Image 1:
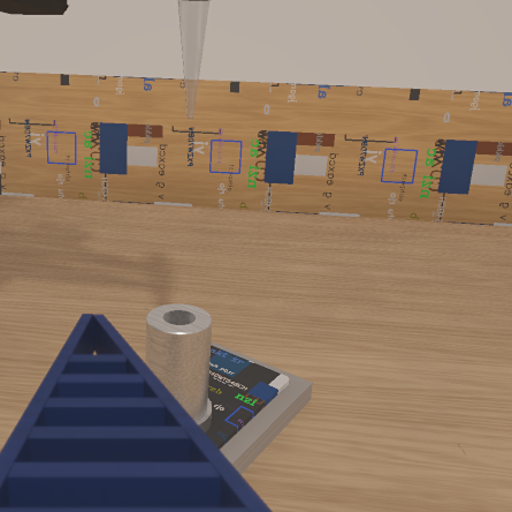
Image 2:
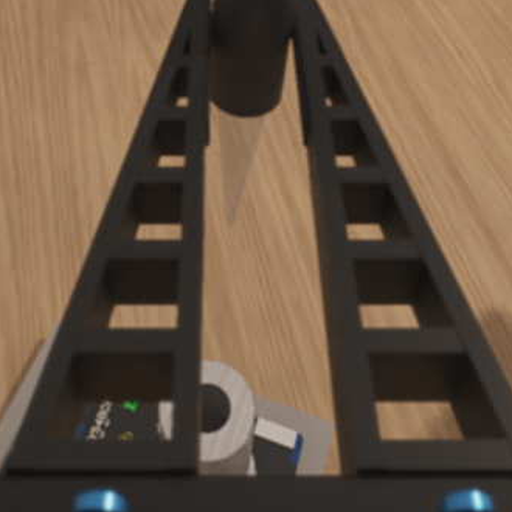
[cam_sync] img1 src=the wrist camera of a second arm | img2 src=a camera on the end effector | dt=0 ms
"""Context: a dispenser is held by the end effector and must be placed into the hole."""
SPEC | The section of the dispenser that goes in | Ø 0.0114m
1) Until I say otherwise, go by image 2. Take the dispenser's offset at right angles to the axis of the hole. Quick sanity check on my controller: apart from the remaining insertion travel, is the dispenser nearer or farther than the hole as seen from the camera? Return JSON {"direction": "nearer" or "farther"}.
{"direction": "farther"}

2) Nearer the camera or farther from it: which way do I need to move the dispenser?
Nearer the camera.

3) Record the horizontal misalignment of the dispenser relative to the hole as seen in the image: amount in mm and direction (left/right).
4 mm right

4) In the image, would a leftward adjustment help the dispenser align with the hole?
Yes

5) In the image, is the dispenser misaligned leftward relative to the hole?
No

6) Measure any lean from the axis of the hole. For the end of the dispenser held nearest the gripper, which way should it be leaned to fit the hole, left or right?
left

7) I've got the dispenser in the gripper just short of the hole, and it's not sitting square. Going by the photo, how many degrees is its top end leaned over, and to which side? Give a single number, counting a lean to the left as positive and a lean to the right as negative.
-1.9°

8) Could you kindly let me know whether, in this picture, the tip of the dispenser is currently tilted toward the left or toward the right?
The tip is tilted toward the left.
